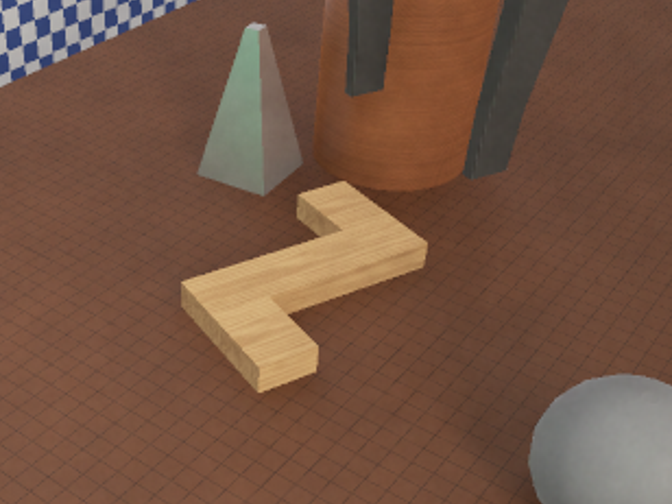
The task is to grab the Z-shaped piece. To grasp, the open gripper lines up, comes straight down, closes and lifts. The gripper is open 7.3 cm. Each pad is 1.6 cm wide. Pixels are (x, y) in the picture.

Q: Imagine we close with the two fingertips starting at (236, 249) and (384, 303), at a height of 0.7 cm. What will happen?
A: It's held firmly, and lifts cleanly.
